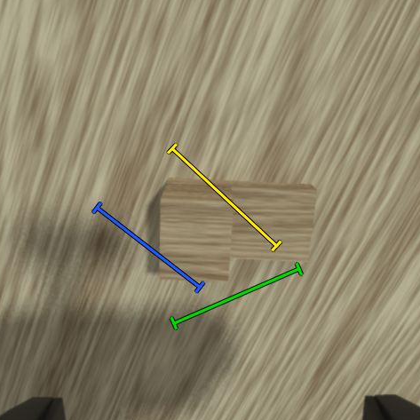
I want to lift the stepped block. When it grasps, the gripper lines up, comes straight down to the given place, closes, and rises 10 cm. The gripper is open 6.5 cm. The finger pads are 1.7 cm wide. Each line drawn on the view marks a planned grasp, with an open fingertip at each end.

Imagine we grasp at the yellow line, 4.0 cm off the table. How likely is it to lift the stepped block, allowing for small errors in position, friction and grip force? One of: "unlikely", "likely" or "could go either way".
unlikely
